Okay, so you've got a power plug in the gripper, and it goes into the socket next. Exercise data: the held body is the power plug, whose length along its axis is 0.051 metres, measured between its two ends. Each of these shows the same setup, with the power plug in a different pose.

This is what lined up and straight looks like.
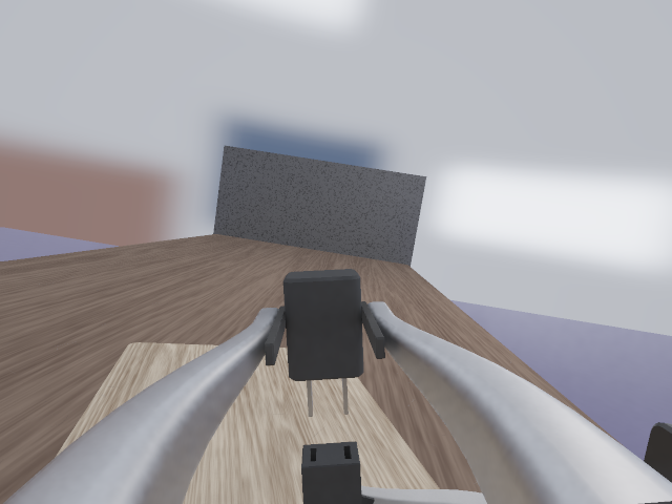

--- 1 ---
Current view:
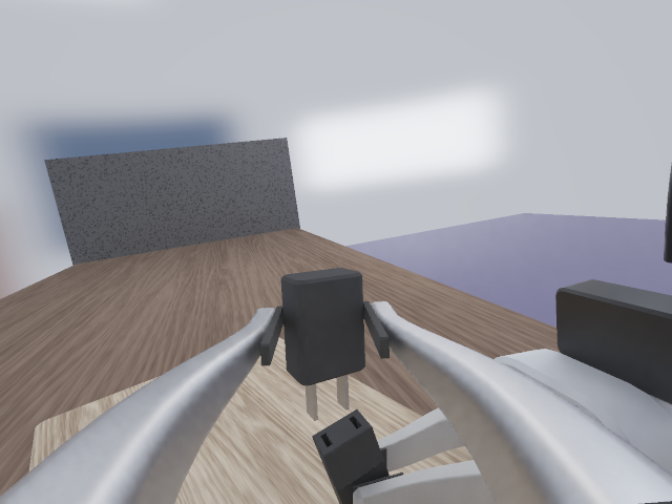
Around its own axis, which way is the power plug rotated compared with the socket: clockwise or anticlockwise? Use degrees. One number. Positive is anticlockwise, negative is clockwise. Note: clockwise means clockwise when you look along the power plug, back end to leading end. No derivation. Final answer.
6

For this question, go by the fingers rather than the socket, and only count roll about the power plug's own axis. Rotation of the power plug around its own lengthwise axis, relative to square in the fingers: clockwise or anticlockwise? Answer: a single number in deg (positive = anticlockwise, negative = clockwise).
26

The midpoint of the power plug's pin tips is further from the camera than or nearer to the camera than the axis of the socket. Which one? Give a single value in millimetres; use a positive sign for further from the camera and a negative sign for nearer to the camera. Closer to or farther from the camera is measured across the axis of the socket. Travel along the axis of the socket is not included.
-3.6

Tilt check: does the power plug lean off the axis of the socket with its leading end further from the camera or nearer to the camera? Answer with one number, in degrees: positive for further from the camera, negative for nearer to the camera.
-5

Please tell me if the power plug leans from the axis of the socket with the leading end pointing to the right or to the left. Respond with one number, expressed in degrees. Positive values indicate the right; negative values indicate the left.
-17
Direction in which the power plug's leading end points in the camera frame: [0.04, 0.99, 0.11]

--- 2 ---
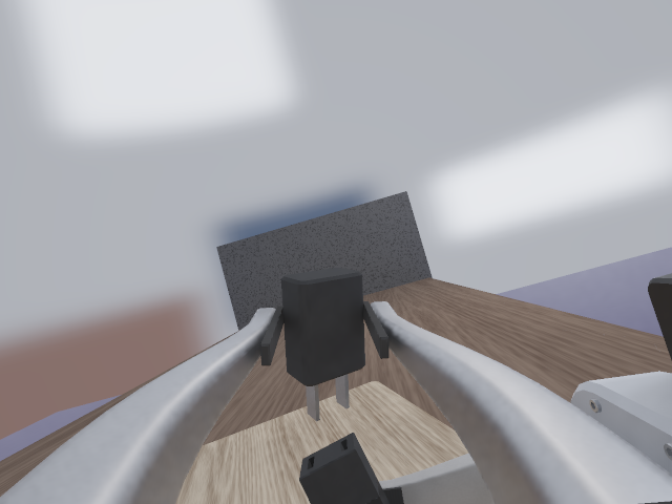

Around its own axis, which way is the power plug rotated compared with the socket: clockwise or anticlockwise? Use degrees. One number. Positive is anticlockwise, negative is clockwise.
32

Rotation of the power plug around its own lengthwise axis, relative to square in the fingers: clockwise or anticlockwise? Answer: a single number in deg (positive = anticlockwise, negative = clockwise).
32

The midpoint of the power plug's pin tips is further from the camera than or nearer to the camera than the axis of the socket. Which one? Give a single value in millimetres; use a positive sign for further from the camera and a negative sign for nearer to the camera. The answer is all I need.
6.0

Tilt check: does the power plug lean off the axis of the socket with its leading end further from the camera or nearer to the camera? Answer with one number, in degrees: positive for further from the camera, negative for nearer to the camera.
15

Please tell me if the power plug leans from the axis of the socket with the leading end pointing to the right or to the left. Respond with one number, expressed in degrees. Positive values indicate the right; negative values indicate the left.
-22
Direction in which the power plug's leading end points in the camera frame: [0.04, 0.99, 0.11]

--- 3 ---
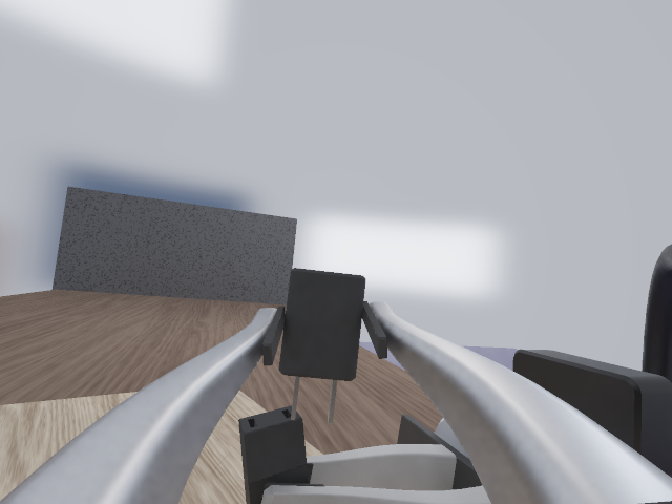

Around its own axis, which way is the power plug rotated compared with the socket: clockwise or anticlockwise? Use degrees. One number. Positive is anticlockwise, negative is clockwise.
-19

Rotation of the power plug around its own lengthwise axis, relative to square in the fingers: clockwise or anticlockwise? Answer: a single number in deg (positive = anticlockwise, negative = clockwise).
2

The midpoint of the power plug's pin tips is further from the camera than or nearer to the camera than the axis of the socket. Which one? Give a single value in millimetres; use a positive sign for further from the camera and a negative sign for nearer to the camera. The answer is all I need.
-9.9

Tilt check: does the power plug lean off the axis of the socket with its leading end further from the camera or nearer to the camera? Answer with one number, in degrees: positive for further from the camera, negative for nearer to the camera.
-3

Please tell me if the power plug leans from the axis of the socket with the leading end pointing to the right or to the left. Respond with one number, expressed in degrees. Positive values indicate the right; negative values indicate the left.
-12
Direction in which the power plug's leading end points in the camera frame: [-0.11, 0.99, -0.08]

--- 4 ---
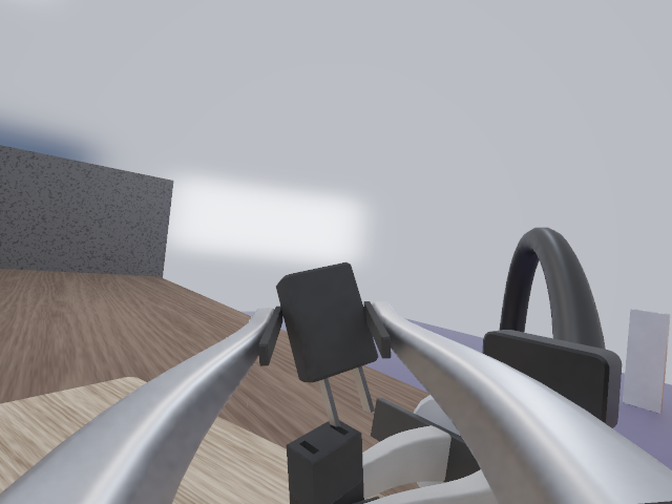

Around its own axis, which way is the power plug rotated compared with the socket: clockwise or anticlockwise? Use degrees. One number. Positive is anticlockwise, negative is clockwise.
-20

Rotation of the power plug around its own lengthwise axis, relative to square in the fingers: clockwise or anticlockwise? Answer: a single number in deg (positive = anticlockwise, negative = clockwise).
18

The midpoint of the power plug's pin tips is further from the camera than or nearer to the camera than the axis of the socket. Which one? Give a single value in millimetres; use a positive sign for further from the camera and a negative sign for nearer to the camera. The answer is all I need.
4.6

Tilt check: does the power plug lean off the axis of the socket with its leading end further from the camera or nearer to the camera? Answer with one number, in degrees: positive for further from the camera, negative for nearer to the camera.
-19

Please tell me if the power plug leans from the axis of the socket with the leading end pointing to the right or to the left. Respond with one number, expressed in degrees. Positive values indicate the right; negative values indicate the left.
13
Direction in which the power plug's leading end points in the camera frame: [0.28, 0.94, -0.20]

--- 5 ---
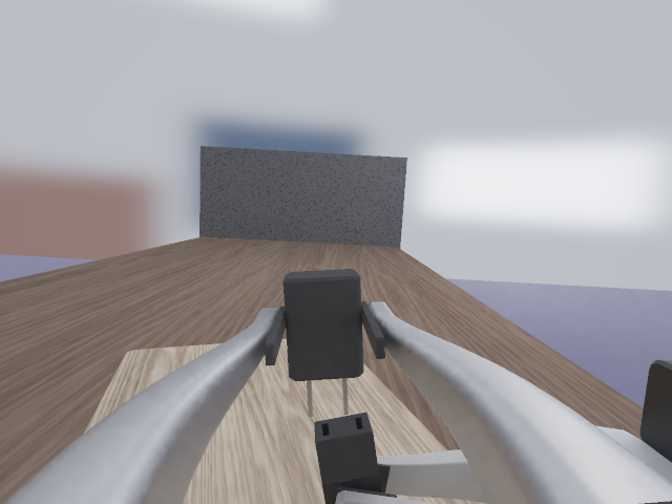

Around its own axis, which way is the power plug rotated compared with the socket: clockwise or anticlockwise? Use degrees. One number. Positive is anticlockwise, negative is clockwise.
-2

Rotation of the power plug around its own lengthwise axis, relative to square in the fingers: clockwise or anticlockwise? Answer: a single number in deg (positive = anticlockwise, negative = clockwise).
0

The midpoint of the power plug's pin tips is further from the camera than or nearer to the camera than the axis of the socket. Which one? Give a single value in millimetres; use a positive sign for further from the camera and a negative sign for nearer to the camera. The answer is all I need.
-1.3

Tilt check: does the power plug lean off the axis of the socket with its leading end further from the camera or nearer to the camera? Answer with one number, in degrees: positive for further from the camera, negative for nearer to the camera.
-1

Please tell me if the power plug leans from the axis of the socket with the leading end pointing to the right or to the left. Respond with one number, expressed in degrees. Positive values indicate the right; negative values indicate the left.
-6
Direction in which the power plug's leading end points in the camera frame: [0.04, 0.99, 0.11]

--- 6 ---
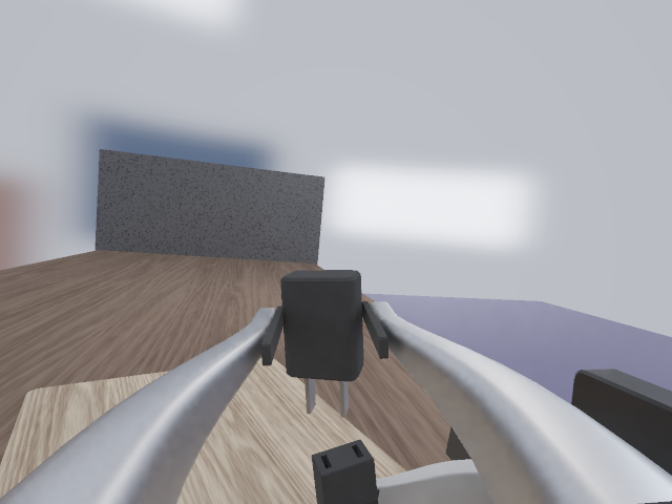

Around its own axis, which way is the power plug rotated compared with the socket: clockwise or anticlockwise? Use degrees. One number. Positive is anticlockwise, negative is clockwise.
-34

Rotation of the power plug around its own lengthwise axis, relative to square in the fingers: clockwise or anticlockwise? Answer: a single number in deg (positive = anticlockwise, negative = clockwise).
-17

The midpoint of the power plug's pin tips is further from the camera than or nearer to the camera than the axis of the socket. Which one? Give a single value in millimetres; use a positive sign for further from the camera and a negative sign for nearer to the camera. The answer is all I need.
-3.0

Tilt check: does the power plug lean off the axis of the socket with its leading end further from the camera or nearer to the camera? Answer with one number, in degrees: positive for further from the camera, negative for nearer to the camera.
-1

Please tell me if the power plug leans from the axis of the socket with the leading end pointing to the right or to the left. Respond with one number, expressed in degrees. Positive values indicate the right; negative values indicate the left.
-3
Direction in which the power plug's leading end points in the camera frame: [0.04, 0.99, 0.11]

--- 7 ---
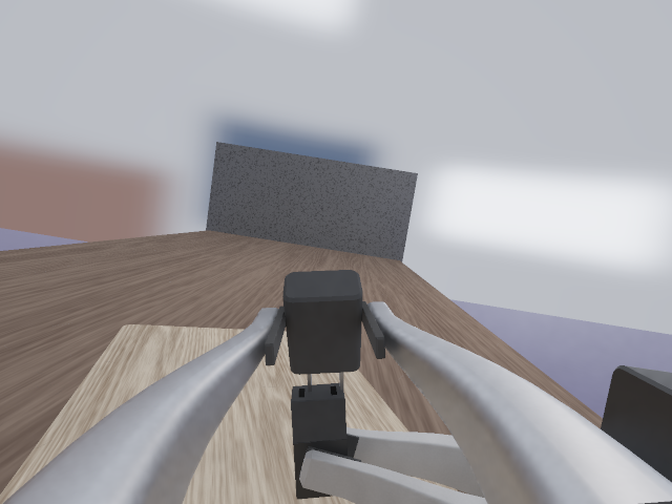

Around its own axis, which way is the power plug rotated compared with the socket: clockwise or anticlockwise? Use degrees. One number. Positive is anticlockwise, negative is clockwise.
-1

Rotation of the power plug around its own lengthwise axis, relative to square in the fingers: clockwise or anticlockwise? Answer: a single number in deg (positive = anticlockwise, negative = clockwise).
0

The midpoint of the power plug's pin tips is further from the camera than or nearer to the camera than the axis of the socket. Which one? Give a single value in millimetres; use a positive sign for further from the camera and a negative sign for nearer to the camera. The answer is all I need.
2.3

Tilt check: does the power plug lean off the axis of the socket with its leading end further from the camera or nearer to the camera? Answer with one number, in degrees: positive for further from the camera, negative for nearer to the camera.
25

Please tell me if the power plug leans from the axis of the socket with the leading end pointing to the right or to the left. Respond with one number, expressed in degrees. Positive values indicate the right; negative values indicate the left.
0
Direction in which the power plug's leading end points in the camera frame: [0.01, 0.86, 0.52]
